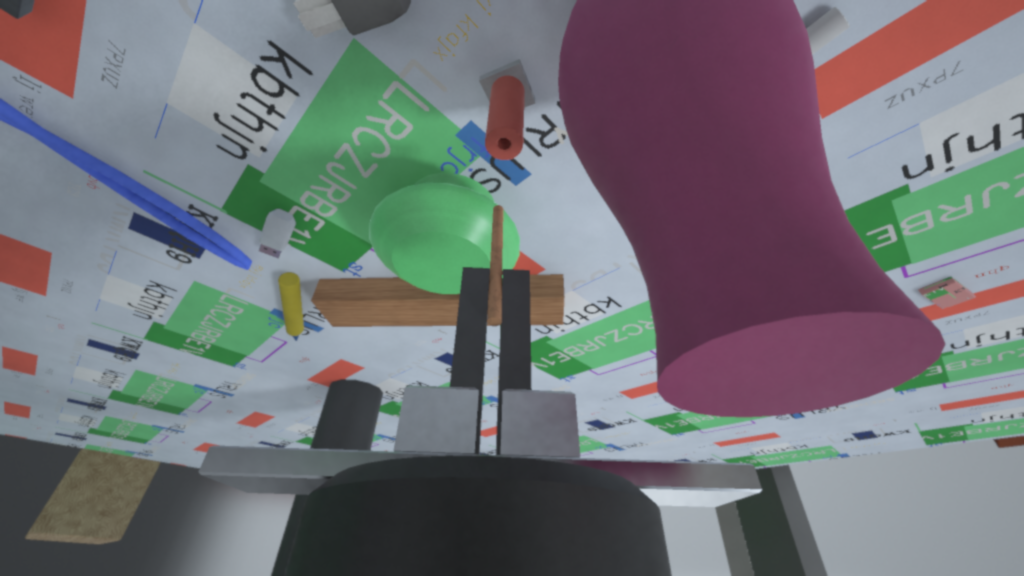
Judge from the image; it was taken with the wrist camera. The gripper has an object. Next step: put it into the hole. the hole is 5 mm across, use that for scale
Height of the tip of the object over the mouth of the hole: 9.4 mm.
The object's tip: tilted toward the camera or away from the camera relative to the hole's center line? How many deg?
9° away

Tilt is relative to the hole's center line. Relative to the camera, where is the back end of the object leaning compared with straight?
Toward the camera

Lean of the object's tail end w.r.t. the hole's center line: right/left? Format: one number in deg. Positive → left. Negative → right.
-1

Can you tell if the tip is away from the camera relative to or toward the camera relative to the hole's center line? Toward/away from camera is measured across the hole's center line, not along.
Away
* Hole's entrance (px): x=503, y=144
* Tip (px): x=498, y=209
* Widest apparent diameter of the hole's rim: 14 px
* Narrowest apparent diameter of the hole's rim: 12 px
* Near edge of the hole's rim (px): x=504, y=138
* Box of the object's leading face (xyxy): [492, 205, 503, 213]
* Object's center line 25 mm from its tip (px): x=496, y=250
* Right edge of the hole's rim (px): x=510, y=145
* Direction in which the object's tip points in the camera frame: [0.00, -0.69, 0.72]
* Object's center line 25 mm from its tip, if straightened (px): x=494, y=258
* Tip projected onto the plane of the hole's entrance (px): x=499, y=193
